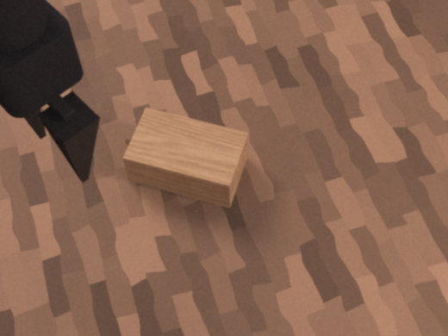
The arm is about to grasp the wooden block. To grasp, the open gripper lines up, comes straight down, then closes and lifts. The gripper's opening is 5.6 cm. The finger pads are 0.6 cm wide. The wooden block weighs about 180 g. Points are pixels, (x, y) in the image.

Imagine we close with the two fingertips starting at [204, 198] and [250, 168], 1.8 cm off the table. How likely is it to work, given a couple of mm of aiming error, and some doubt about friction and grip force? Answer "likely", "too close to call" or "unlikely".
unlikely
